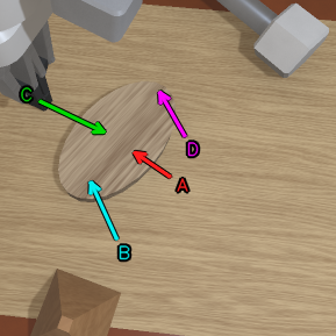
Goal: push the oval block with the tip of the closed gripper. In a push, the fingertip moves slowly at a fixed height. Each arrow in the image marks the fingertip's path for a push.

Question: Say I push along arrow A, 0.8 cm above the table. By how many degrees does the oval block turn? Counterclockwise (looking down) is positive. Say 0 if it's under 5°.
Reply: 0

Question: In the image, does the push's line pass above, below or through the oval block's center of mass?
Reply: Through it

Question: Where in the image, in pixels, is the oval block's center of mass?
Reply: (118, 139)

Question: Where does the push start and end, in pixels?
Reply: From (169, 176) to (135, 152)
